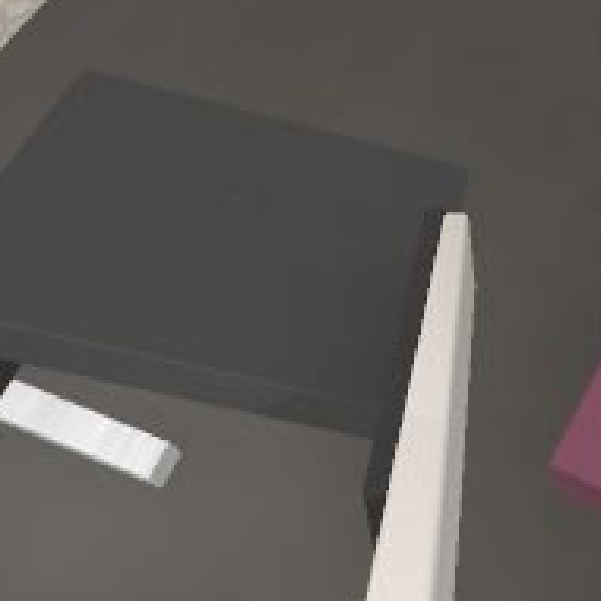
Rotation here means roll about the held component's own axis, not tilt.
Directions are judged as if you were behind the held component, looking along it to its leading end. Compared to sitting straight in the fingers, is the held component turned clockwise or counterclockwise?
Clockwise
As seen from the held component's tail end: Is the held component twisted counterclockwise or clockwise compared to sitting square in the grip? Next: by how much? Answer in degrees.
18.1° clockwise
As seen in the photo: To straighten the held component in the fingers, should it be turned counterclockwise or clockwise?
Counterclockwise
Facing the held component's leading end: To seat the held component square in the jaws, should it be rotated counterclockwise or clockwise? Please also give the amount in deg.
18.1° clockwise
